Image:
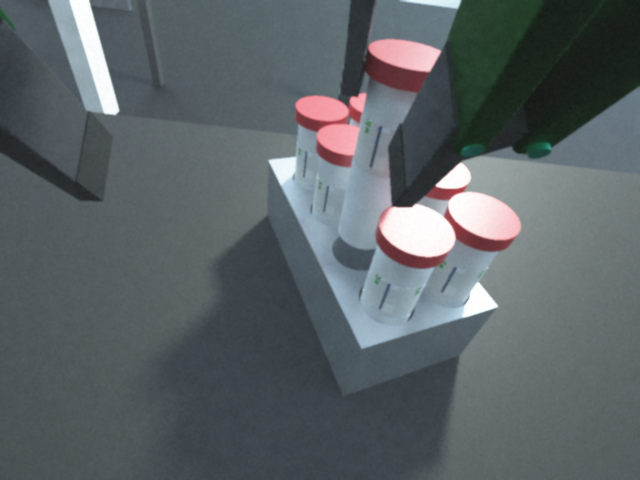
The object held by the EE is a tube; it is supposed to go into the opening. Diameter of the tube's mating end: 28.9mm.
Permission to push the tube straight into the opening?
Yes. It's lined up and straight, so push it straight in.

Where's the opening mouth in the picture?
(357, 251)

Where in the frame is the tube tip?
(362, 233)

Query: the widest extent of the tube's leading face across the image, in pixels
44 px

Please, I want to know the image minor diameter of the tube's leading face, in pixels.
29 px

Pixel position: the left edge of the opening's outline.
(332, 244)

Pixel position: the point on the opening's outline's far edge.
(361, 234)

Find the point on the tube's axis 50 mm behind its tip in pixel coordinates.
(381, 161)

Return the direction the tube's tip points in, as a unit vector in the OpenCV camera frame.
[-0.12, 0.70, 0.70]

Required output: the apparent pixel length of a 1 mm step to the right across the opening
1.6

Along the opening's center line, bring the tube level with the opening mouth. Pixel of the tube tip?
(357, 251)
